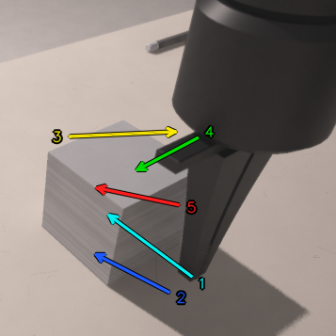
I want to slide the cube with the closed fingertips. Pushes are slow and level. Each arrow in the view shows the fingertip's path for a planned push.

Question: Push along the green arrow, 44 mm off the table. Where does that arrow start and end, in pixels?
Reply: From [197, 137] to [137, 169]

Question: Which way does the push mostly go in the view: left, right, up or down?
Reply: left

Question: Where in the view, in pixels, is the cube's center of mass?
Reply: [115, 199]

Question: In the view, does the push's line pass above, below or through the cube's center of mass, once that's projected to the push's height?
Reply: Through it

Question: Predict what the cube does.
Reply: It slides along with almost no turn.
